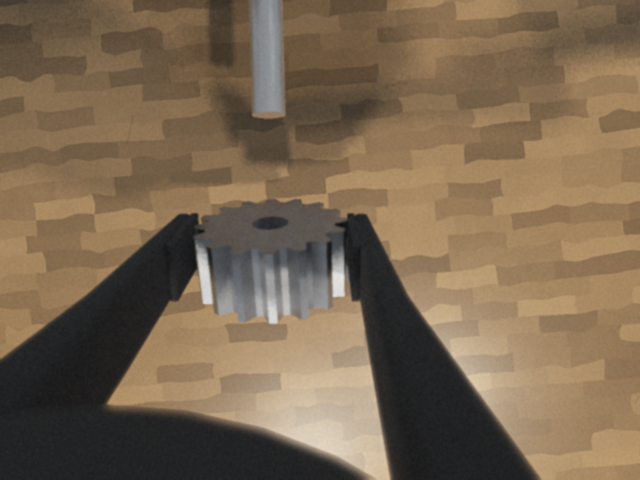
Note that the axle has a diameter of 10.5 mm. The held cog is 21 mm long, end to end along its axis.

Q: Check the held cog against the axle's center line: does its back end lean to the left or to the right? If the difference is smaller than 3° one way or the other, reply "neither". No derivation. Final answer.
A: neither
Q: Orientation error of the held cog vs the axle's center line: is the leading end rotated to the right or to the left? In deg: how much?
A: 2° left
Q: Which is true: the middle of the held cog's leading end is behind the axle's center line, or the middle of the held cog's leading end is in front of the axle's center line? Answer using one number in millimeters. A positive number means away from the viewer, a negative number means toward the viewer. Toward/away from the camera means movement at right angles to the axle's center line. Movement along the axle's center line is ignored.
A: -8.5
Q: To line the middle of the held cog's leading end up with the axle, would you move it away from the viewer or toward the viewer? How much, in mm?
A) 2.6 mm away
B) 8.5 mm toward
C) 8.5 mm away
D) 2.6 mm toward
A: C
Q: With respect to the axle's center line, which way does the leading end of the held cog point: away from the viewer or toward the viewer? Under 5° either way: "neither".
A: toward
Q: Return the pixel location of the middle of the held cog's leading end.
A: (270, 223)
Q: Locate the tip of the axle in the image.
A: (268, 115)
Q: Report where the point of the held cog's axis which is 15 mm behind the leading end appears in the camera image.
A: (273, 268)
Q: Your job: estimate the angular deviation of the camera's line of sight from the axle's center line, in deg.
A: 78
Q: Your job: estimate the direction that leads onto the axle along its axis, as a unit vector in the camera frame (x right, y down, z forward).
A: [-0.03, -1.00, -0.02]
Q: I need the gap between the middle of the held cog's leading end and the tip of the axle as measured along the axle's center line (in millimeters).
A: 33.9
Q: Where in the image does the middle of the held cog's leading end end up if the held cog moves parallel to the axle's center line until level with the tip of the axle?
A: (267, 109)
